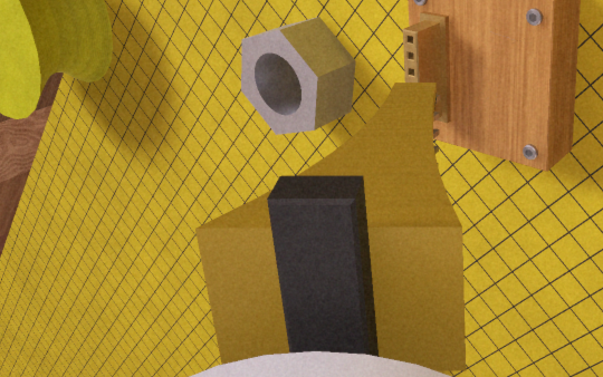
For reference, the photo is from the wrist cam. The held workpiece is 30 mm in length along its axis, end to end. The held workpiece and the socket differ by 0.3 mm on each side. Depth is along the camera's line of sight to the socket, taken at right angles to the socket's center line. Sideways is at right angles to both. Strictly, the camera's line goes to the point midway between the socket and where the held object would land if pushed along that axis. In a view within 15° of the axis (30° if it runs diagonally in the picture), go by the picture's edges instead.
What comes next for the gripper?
Tilt the held workpiece's rear end 16° to the far side, pivoting on its leading end. Shift the held workpiece 0.0188 m toward the top of the picture and 0.0052 m to the far side. Then guide it straight in.
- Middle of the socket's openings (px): (411, 80)
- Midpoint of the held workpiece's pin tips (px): (436, 140)
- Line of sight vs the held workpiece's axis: 28°
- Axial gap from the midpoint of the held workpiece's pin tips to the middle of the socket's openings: 0.0089 m
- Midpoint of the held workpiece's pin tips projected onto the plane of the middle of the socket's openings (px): (454, 128)
